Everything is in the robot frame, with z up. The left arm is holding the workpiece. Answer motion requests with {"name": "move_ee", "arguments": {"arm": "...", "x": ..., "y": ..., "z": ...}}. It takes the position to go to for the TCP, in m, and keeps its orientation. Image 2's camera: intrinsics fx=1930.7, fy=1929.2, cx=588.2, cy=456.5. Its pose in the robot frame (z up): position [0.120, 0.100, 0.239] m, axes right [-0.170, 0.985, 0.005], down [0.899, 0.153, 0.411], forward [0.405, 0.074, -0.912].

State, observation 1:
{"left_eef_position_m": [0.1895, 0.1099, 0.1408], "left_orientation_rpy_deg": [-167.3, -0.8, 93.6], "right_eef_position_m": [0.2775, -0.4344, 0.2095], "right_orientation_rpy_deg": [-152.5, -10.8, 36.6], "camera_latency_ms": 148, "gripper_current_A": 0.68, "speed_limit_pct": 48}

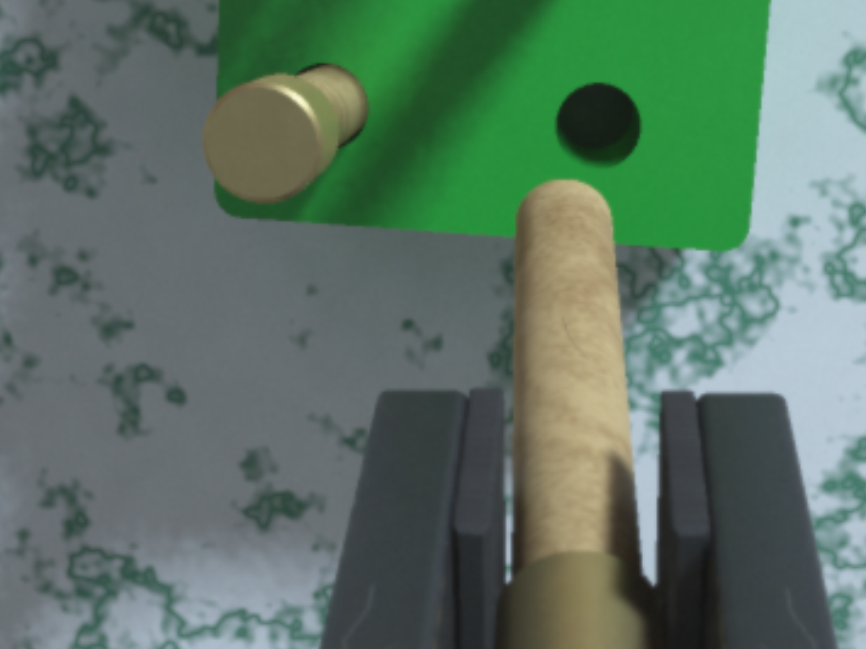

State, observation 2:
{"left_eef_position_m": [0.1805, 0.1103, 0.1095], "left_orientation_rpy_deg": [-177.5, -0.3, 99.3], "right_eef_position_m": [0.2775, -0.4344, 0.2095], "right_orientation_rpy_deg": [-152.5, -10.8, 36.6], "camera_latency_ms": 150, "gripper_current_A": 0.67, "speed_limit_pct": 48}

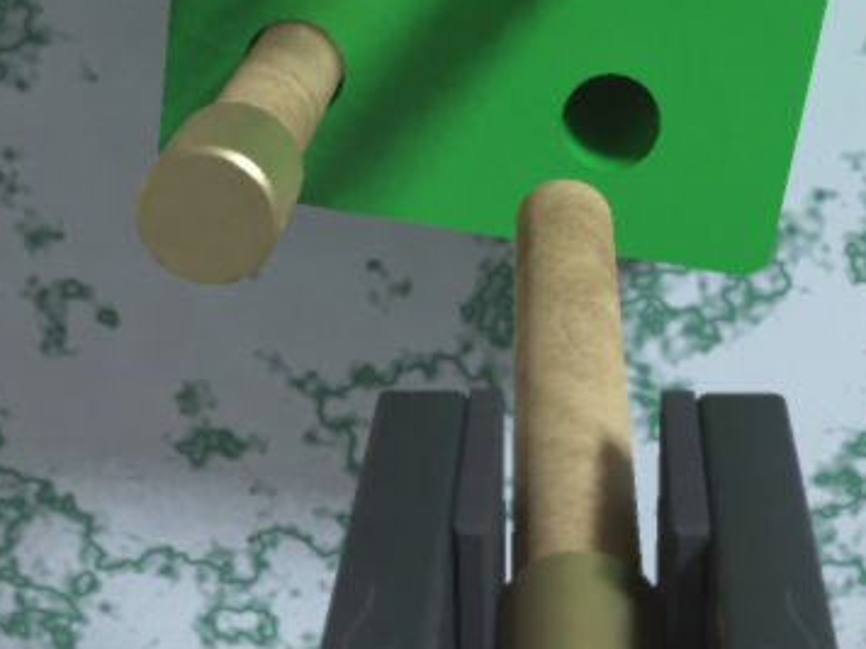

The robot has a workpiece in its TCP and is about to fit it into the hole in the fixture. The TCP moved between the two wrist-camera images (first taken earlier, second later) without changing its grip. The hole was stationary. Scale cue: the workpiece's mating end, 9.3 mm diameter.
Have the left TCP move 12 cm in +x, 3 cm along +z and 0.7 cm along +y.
{"name": "move_ee", "arguments": {"arm": "left", "x": 0.3005, "y": 0.1173, "z": 0.1395}}
